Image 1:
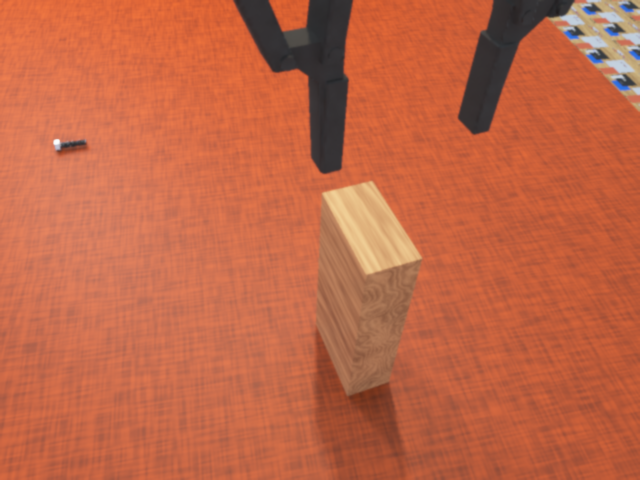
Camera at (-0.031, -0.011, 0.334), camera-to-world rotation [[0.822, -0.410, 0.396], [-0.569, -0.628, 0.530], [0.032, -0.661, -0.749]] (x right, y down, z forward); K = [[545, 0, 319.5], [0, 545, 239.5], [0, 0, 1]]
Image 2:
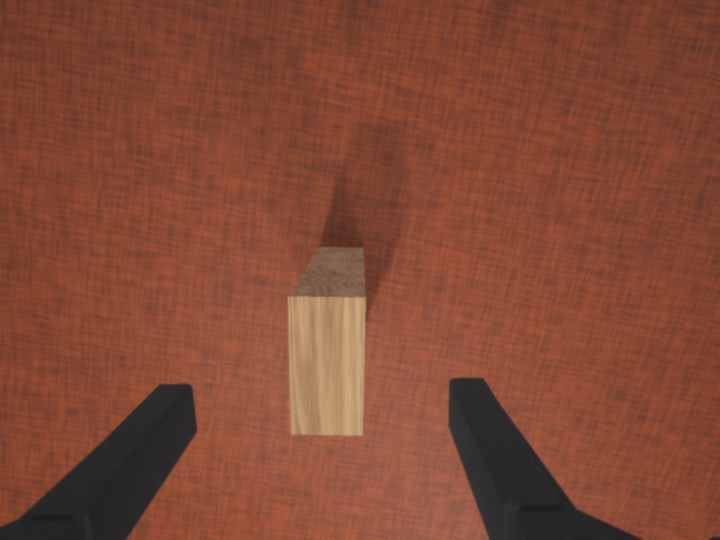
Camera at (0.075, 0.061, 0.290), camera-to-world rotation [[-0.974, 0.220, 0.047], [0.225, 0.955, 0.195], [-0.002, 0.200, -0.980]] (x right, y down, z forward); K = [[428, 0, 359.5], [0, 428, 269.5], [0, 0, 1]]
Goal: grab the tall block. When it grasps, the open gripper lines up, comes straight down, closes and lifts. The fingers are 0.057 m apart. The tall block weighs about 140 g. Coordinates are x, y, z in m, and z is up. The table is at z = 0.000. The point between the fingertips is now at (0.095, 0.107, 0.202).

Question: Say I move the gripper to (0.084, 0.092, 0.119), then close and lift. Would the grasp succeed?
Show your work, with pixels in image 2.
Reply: Open fingertips: (286, 265) and (427, 261)
Their height above the table: 0.119 m
Way in: clear.
Between the pads: nothing. They close 0.006 m to the side of it.
Answer: No

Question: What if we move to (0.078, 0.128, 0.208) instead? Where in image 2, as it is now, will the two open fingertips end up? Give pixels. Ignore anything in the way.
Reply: (286, 492) and (547, 487)

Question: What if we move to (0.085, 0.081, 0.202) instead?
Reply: (204, 290) and (472, 284)

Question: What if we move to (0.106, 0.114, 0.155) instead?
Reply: (223, 361) and (392, 358)

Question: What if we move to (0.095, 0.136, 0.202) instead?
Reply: (232, 516) and (470, 512)

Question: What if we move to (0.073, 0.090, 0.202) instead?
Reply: (270, 316) and (535, 310)

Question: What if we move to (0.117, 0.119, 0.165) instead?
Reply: (185, 395) and (364, 391)

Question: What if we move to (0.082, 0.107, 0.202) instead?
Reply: (249, 396) and (504, 391)
